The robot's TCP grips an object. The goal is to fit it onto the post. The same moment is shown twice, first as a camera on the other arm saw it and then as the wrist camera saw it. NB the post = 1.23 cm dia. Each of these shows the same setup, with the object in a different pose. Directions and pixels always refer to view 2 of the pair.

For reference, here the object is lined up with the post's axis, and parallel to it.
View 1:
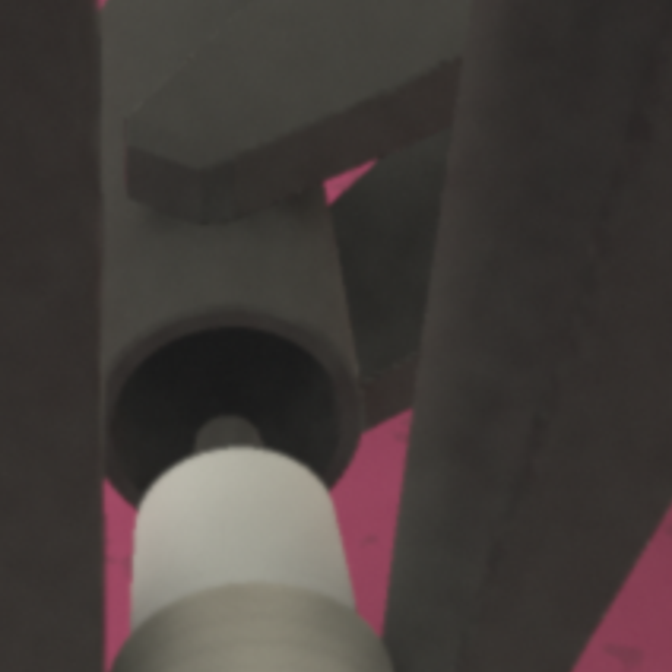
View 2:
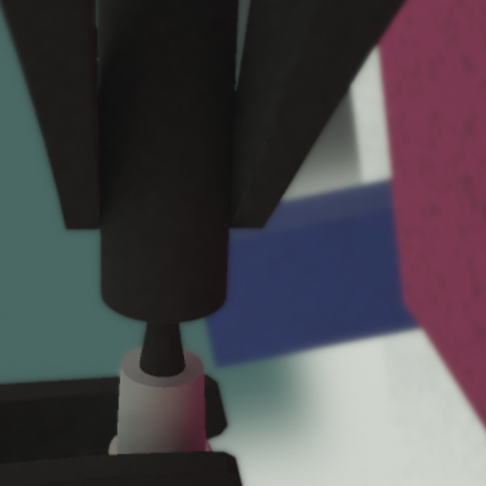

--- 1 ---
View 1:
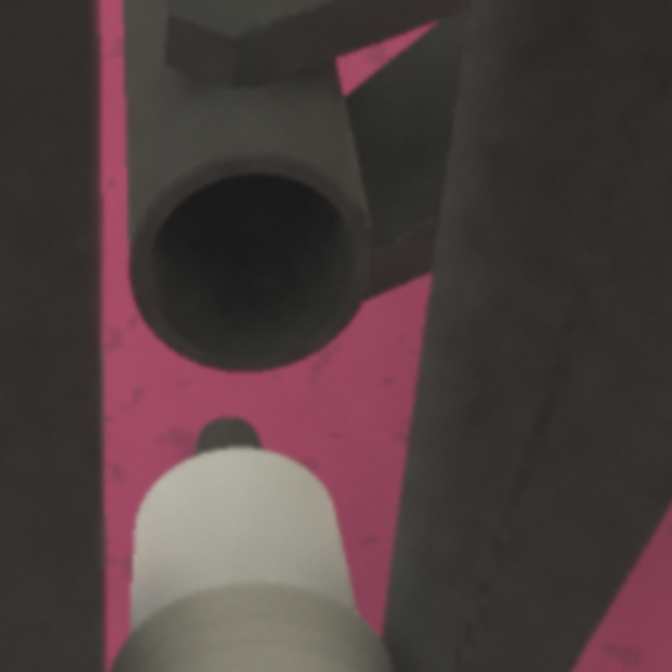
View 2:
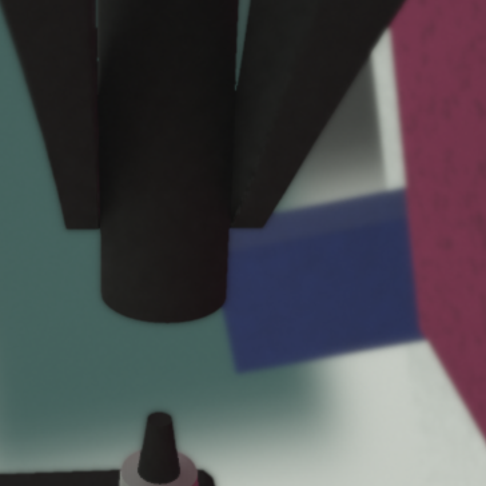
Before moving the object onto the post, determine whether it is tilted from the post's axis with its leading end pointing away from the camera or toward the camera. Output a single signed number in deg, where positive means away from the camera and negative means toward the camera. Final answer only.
0
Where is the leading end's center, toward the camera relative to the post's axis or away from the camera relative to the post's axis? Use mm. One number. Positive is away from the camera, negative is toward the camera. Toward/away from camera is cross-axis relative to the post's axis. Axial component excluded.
-2.5
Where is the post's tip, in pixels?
[159, 418]
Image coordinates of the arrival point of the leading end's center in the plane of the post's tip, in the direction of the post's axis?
[161, 429]

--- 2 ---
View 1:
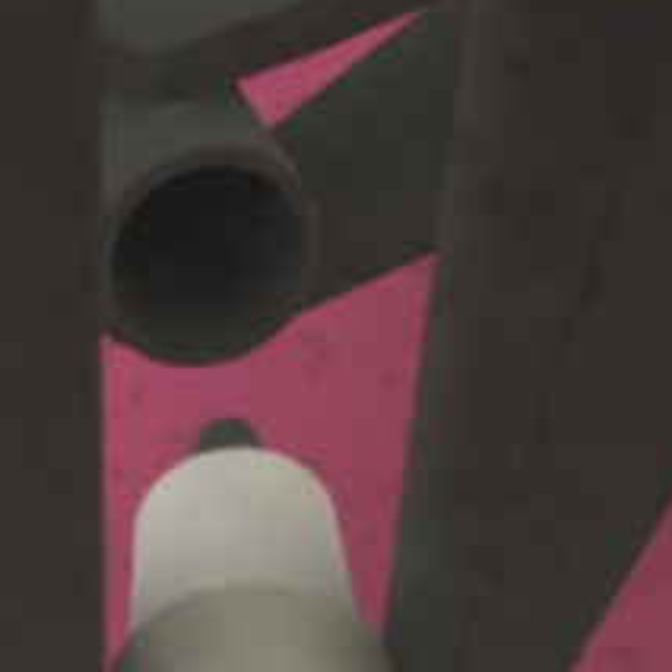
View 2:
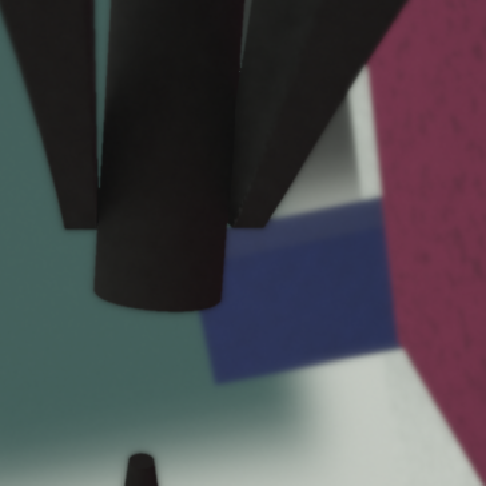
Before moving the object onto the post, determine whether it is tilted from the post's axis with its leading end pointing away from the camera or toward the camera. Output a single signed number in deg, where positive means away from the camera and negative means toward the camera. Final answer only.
-11
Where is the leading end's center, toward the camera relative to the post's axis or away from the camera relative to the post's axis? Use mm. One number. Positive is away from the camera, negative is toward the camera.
+0.2
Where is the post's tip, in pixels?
[141, 460]
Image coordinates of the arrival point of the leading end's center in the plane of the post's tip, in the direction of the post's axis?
[155, 460]

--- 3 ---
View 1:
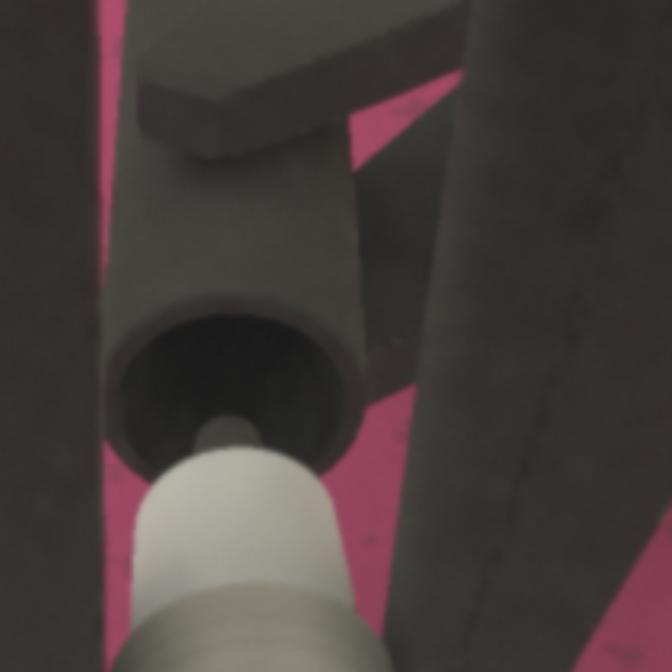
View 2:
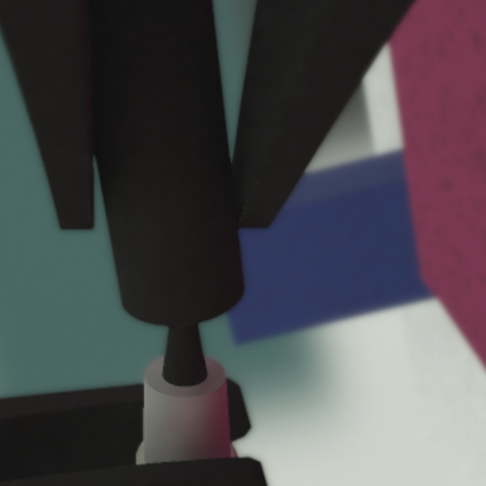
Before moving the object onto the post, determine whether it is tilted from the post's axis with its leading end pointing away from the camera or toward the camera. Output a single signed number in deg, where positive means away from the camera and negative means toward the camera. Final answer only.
+3
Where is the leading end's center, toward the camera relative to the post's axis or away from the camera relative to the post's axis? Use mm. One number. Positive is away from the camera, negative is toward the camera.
-0.3
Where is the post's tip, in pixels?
[183, 317]
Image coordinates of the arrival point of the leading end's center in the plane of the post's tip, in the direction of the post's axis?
[183, 318]

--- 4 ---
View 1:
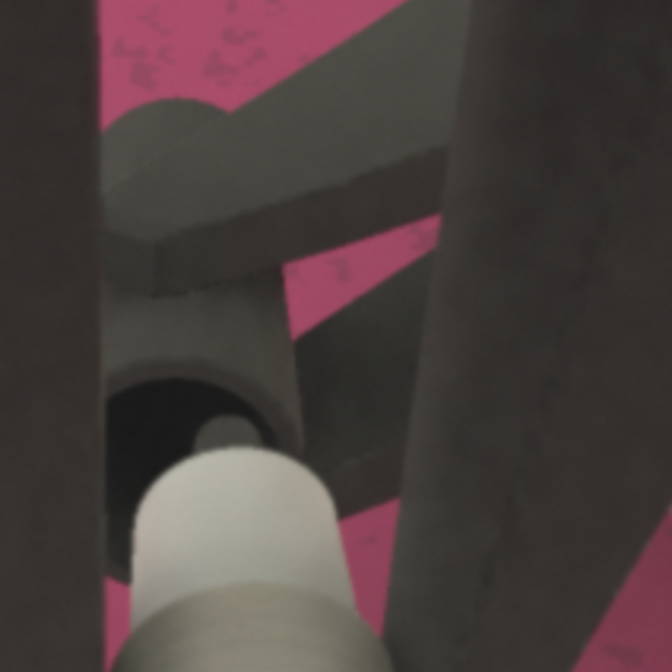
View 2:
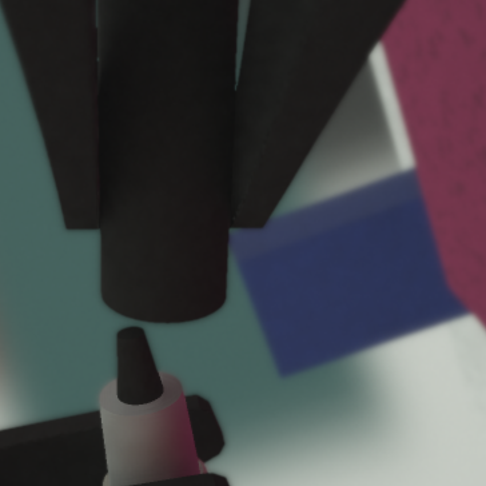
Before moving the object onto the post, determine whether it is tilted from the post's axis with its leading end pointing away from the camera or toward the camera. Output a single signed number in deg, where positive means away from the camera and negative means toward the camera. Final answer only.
+2
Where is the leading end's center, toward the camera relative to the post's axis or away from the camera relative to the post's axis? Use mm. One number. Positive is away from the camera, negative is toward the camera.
+2.8
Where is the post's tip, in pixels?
[130, 332]
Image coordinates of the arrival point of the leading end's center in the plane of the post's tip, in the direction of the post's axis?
[166, 316]

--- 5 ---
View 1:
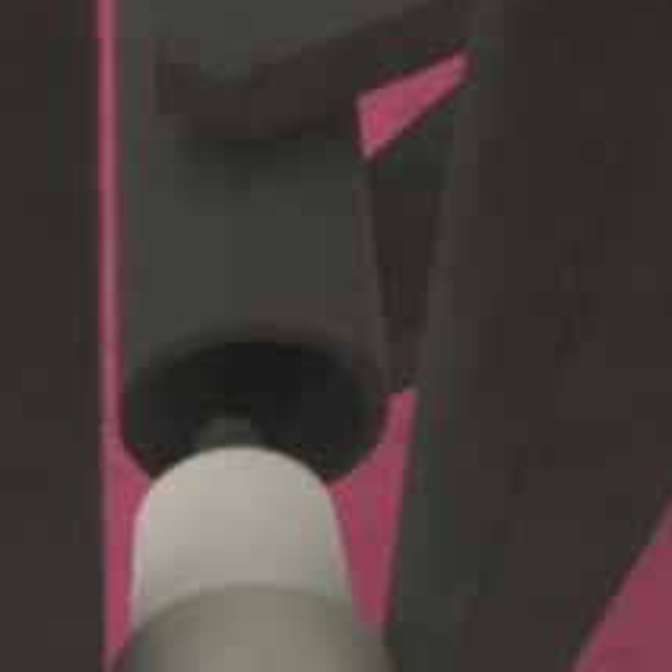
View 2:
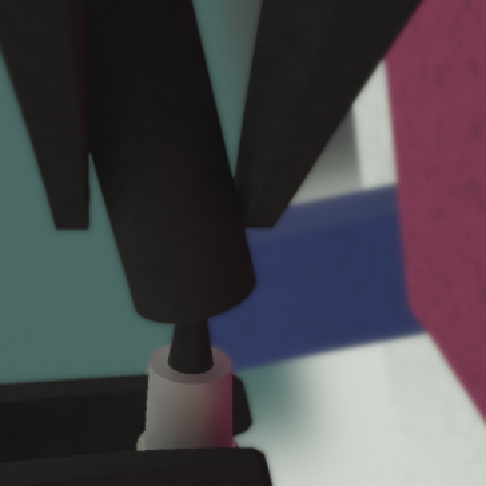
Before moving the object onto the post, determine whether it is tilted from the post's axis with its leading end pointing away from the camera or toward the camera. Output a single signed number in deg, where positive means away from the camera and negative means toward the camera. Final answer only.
+2
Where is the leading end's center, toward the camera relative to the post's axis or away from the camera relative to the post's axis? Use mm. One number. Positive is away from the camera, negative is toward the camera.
-1.6
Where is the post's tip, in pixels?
[192, 304]
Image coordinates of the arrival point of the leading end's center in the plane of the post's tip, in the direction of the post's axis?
[194, 309]
